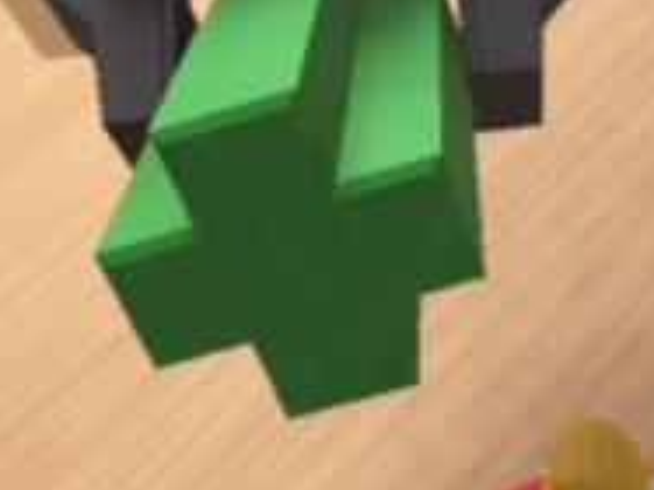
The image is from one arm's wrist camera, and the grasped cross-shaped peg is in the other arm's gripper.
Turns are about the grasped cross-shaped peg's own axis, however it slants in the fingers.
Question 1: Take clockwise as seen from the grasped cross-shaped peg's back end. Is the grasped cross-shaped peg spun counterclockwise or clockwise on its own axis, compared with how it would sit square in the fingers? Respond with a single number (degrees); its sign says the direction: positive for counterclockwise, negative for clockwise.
-11
